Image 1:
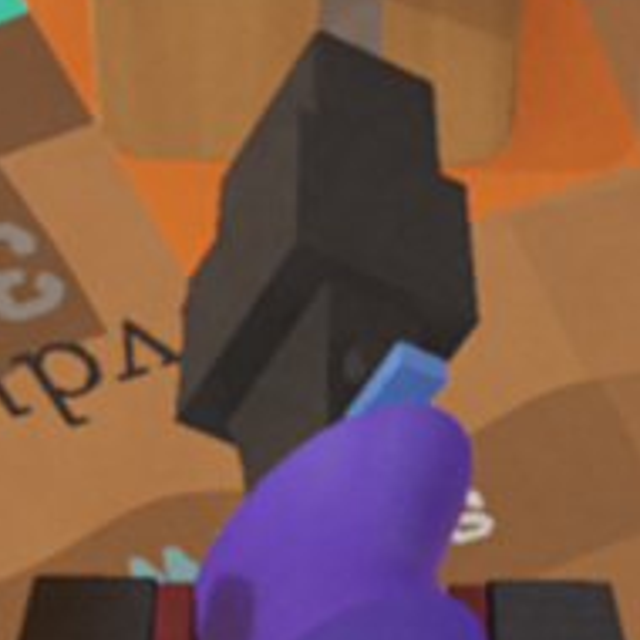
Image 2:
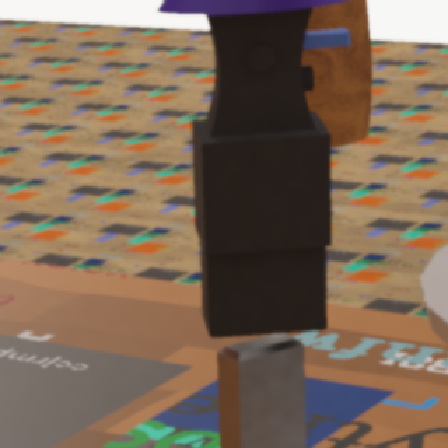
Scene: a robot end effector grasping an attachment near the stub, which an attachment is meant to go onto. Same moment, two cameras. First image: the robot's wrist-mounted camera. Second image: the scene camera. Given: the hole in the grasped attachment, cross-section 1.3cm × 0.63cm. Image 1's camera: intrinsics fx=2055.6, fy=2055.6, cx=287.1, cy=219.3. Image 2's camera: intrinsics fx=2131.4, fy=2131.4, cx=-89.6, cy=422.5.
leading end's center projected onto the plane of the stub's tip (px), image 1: (325, 120)
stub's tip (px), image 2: (260, 342)
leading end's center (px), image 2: (263, 322)
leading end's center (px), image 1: (325, 134)
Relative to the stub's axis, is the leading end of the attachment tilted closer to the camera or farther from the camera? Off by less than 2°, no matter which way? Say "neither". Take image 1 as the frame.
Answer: neither
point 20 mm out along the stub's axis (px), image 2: (258, 219)
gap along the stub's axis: 2.3 mm
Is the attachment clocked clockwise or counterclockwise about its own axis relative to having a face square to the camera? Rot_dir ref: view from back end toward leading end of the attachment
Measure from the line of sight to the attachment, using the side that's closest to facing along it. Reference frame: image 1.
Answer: clockwise
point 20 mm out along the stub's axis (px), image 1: (344, 277)
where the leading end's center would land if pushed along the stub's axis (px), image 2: (264, 336)
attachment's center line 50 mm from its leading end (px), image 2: (256, 7)
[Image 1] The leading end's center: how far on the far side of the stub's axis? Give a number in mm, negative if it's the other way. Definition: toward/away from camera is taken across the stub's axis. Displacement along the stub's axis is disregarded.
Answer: -2.0
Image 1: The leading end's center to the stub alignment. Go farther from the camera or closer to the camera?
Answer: farther
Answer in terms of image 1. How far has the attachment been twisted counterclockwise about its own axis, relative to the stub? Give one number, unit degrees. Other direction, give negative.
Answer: -28
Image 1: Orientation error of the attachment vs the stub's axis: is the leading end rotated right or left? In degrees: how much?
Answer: left, 1°
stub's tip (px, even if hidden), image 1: (347, 140)
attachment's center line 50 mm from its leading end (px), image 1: (322, 551)
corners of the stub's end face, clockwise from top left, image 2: (225, 346), (280, 332), (295, 338), (240, 352)
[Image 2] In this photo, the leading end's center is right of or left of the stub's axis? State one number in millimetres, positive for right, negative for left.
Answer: 0.6
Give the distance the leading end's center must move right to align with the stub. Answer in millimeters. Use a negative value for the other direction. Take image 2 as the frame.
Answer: -0.6
